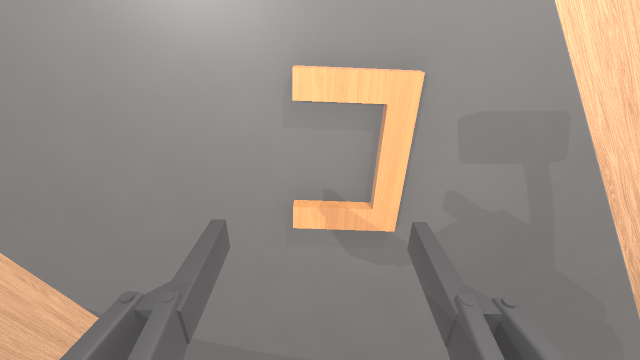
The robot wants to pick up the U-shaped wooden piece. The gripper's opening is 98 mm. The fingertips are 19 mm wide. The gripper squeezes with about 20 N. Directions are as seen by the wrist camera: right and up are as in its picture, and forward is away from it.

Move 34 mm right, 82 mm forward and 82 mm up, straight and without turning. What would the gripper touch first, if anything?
Nothing

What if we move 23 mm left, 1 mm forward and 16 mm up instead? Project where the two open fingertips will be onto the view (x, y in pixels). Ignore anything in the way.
(187, 204) and (367, 206)

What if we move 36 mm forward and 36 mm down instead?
(245, 277) and (393, 279)
